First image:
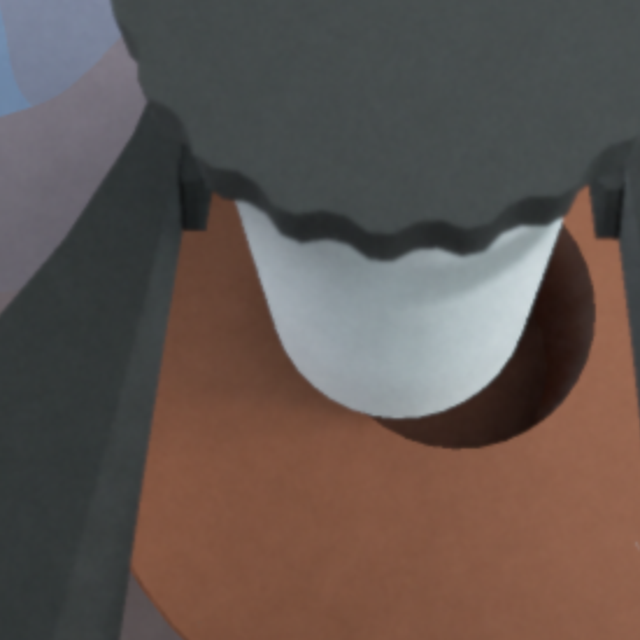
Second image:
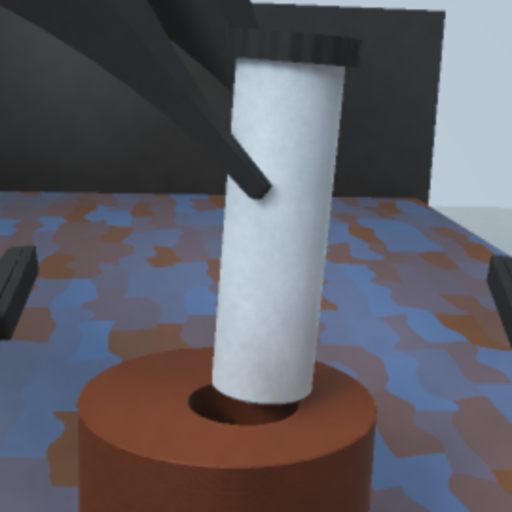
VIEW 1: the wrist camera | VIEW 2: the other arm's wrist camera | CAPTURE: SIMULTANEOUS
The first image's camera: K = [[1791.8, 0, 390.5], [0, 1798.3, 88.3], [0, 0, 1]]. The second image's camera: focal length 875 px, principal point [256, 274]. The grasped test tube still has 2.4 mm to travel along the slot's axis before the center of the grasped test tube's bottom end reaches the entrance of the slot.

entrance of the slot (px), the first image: [457, 307]
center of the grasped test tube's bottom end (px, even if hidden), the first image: [399, 289]
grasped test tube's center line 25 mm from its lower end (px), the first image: [400, 229]
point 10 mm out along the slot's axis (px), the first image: [465, 289]
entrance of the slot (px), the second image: [243, 401]
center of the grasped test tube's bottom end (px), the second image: [261, 387]
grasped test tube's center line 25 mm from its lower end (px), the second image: [269, 295]
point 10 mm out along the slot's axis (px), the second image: [244, 365]
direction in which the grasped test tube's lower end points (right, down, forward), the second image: [-0.08, 0.97, 0.24]
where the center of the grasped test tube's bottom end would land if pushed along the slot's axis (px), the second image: [261, 396]
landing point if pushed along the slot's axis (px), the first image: [398, 294]

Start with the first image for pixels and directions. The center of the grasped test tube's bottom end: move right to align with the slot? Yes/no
yes

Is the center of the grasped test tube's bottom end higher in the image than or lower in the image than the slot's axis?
higher

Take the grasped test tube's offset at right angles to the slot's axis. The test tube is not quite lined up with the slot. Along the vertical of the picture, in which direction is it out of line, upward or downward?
Upward

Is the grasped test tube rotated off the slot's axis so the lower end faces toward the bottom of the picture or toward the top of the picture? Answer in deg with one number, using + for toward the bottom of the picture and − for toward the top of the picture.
1

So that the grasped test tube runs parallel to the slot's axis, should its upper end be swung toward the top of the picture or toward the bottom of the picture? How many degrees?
1 degree down

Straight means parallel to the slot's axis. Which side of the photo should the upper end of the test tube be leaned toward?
The right.

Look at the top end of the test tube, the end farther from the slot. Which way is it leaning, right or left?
Left

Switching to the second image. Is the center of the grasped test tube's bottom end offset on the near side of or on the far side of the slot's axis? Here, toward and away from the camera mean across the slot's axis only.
far side
